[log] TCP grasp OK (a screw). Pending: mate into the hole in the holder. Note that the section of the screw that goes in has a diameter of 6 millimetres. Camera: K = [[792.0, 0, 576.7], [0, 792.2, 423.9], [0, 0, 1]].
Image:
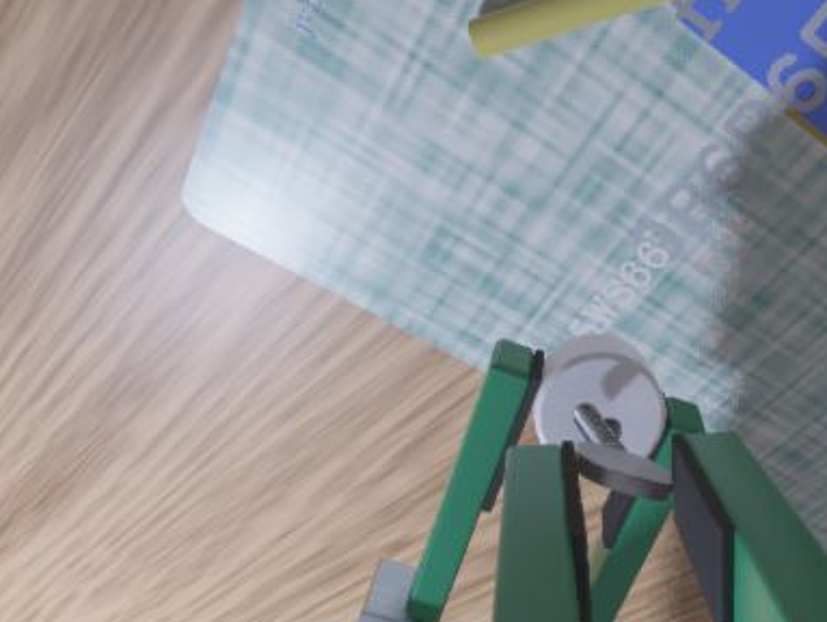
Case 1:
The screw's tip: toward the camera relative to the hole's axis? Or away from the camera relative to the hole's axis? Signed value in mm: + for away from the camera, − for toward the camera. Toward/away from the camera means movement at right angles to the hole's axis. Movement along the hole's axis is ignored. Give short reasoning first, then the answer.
Tip at [584, 414], hole at [609, 430]
Gap along the axis ≈ 2.0 mm
Pushed straight in, it lands at [584, 411]
Its miss has a component of 24.3 px toward the camera
Scale that way ≈ 4.06 px/mm
Offset = 24.3 / 4.06 = 6.0 mm
Answer: -6.0
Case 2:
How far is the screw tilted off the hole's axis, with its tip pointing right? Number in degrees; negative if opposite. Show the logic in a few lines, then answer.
Tip at [584, 414]
30 mm back along its center line: [619, 465]
If it were straight, that would be at [594, 465]
The difference has a component of 24.6 px right
At about 5.2 px/mm, that's 24.6 / 5.2 = 4.7 mm
Its tail end leans asin(4.7 / 30) = 9° that way, so its tip points left
Answer: -9
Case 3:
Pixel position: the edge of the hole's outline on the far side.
[611, 443]
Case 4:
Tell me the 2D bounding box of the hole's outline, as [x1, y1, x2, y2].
[595, 417, 622, 443]
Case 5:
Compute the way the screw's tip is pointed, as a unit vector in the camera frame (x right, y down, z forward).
[-0.22, -0.34, 0.92]
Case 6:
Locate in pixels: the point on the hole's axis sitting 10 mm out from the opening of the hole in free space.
[613, 446]
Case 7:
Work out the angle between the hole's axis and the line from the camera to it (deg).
21°
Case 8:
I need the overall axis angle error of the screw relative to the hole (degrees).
9°
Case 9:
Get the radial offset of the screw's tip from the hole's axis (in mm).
7.6 mm
